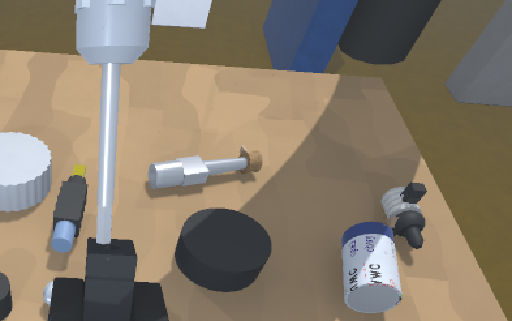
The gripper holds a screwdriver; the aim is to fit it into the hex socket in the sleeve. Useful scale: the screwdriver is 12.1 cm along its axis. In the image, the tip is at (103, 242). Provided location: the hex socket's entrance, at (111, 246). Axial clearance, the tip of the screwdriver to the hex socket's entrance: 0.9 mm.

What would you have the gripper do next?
Tilt the screwdriver's rear end 2° right, pivoting on its tip. Twist it 4° counterclockwise, as seen from its rear end. Shift the screwdriver 2.2 mm right. Then push it straight in.
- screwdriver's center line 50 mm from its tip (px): (113, 20)
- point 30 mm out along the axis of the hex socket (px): (122, 125)
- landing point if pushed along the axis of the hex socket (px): (103, 245)
